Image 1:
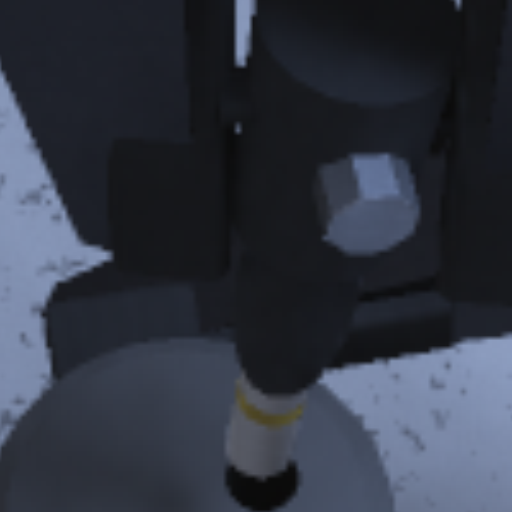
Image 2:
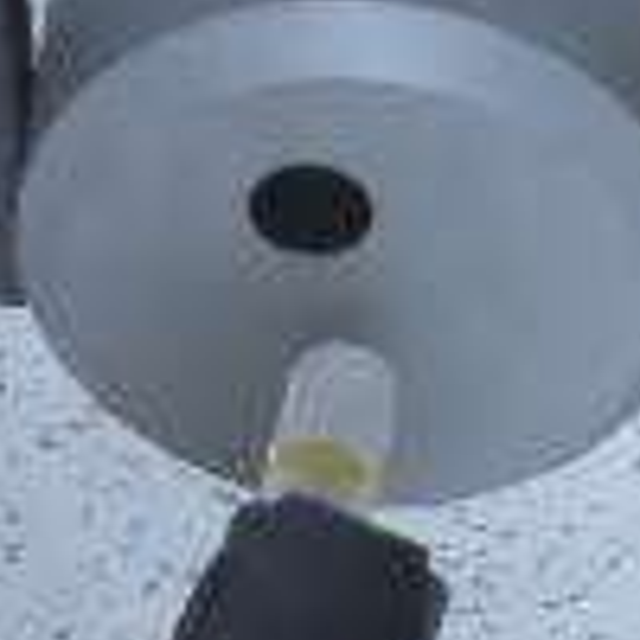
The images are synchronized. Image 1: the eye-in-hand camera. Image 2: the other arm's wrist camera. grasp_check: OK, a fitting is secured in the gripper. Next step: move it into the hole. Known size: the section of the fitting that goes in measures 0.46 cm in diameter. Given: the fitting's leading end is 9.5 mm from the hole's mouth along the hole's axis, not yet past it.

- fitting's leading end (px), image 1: (258, 450)
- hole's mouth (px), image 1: (262, 477)
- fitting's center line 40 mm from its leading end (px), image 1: (351, 58)
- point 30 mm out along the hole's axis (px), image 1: (256, 285)
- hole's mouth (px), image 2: (310, 211)
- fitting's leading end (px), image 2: (346, 387)
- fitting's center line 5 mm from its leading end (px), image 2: (326, 462)
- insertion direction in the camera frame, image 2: [0.00, -0.86, 0.52]
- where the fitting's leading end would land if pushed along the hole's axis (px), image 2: (355, 223)
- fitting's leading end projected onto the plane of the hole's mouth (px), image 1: (260, 503)
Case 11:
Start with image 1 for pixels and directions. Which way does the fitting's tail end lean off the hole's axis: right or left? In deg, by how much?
right, 8 deg
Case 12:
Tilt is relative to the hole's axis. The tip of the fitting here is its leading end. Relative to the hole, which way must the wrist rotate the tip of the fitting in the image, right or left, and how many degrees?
Right, 8 degrees
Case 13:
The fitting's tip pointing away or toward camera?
toward
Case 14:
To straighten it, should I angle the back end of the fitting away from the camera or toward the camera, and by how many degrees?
Toward the camera, 9 degrees
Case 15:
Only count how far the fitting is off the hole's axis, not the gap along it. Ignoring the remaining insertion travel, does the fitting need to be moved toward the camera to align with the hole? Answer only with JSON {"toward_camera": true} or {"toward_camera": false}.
{"toward_camera": false}
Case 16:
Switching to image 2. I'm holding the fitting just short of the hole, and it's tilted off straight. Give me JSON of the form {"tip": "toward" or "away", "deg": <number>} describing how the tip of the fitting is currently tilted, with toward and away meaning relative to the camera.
{"tip": "away", "deg": 9}
